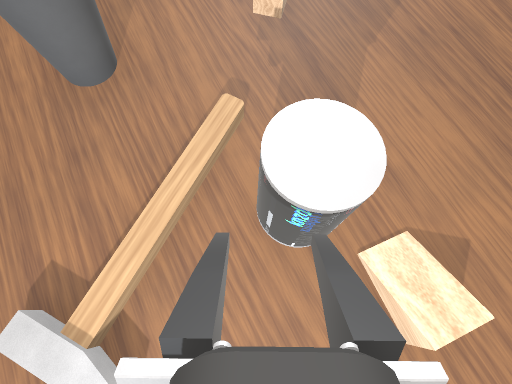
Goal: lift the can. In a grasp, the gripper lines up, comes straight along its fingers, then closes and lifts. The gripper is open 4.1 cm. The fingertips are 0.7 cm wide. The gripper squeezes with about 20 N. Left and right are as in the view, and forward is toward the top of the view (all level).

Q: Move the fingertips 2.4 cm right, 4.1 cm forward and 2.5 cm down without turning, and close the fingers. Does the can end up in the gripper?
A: No.

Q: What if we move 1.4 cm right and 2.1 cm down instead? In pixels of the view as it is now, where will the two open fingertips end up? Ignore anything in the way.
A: (257, 245) and (330, 246)

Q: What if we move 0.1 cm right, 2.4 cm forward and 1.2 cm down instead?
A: (233, 198) and (306, 200)

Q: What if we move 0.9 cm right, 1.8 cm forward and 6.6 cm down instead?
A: (248, 231) and (305, 232)
